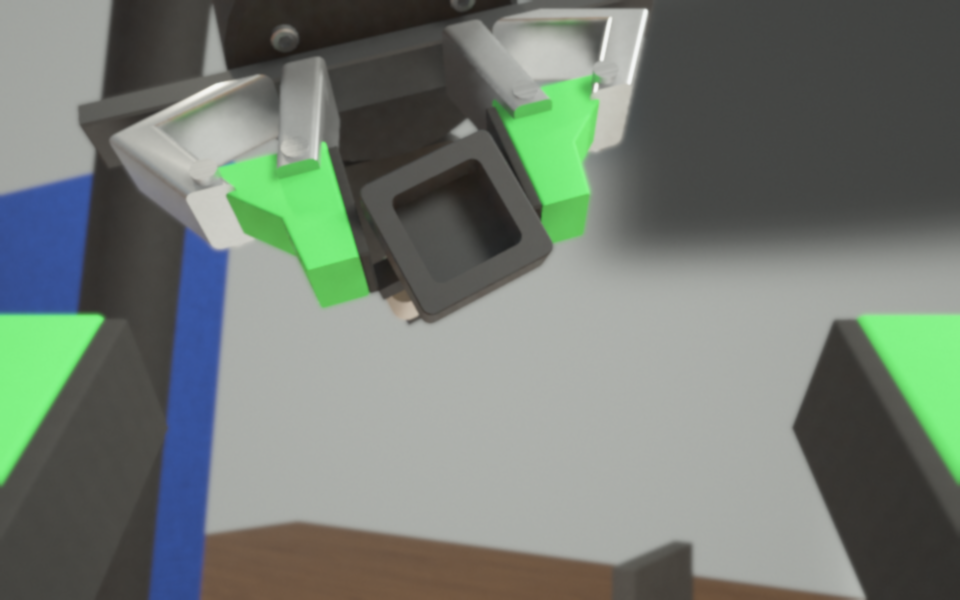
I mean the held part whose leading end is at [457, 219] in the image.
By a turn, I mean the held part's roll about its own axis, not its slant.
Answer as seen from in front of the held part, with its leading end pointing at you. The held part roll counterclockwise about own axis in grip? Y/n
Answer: Yes

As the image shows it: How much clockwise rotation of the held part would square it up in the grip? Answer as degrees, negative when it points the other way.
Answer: 11.9

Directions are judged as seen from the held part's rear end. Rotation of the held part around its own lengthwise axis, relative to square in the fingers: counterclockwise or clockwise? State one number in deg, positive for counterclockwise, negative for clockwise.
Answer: -11.9

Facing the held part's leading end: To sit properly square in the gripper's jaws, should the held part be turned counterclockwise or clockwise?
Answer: Clockwise
